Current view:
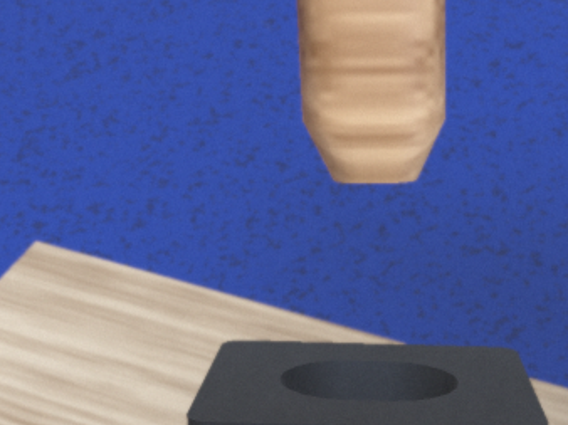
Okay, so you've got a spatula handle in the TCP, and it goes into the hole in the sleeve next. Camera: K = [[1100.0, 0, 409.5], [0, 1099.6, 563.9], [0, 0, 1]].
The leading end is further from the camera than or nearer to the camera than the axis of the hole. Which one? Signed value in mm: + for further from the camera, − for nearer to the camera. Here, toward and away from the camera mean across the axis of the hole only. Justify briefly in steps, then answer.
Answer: Leading end at (375, 179), hole at (369, 379)
Gap along the axis ≈ 14.2 mm
Pushed straight in, it lands at (371, 372)
Its miss has a component of 7.1 px further from the camera
Scale that way ≈ 3.68 px/mm
Offset = 7.1 / 3.68 = 1.9 mm
=> 1.9
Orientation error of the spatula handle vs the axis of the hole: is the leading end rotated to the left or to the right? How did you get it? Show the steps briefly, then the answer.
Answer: Leading end at (375, 179)
10 mm back along its center line: (371, 24)
If it were straight, that would be at (378, 24)
The difference has a component of 6.8 px to the left
At about 14.79 px/mm, that's 6.8 / 14.79 = 0.5 mm
Its back end leans asin(0.5 / 10) = 3° that way, so its leading end points to the right
=> Right
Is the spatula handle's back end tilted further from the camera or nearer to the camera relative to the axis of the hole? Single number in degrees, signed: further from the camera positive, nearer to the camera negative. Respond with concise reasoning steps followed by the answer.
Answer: If it were straight, the spatula handle would be seen about 83° from end-on
It's seen about 84° from end-on
Its back end leans 84 - 83 = 1° further from the camera, so its leading end points nearer to the camera
=> 1
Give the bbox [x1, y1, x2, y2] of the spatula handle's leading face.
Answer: [333, 176, 417, 183]
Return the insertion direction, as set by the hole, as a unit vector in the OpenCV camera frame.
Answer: [-0.03, 0.90, 0.43]
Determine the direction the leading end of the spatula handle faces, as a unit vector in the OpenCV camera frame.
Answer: [0.01, 0.90, 0.43]
